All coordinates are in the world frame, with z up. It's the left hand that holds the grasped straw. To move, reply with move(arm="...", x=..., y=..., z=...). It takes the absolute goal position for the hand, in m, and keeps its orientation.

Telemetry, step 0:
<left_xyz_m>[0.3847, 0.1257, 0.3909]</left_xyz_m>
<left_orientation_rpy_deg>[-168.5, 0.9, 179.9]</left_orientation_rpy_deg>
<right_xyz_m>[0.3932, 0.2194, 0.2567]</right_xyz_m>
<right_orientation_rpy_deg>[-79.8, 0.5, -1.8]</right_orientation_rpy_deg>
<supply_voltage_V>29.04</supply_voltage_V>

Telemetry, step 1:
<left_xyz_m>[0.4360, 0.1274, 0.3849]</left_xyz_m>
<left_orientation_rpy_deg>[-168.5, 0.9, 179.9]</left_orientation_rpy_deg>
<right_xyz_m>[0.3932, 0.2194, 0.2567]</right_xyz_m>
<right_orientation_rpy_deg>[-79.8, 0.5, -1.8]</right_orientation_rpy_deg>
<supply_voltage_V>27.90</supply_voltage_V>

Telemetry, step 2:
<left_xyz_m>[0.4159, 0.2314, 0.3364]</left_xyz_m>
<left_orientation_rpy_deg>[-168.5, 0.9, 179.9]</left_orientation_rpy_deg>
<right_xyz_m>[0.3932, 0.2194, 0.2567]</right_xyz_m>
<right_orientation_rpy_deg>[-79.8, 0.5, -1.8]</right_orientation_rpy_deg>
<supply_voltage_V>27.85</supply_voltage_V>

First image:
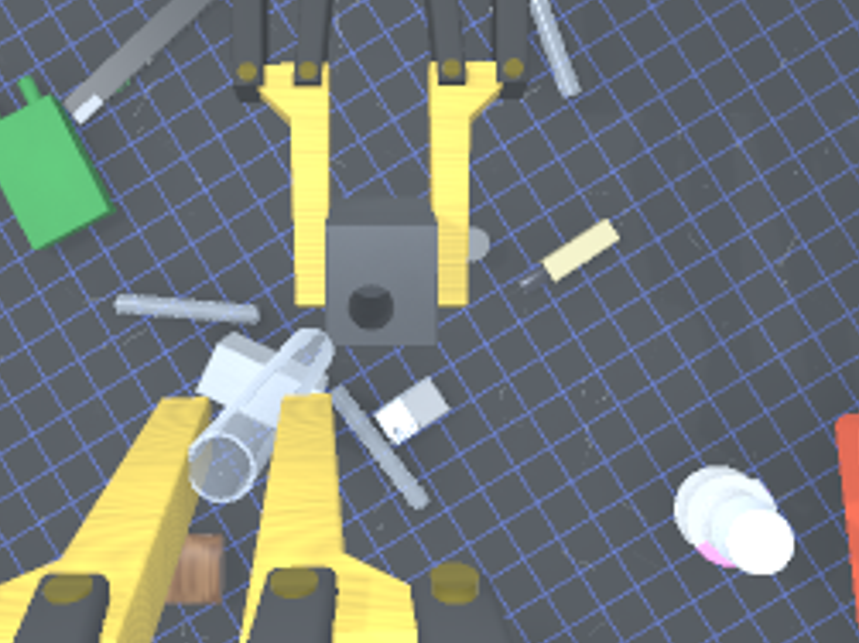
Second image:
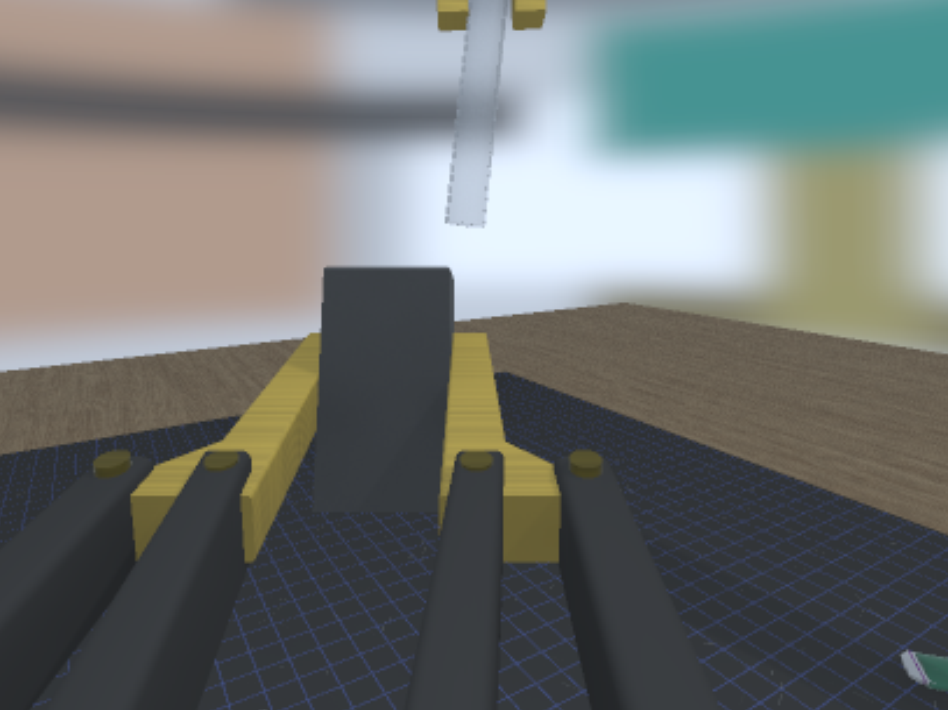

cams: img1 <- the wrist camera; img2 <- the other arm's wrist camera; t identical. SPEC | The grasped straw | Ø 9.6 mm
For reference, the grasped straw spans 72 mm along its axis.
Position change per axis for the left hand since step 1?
[-0.0201, 0.1040, -0.0485]
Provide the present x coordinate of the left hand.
0.4159
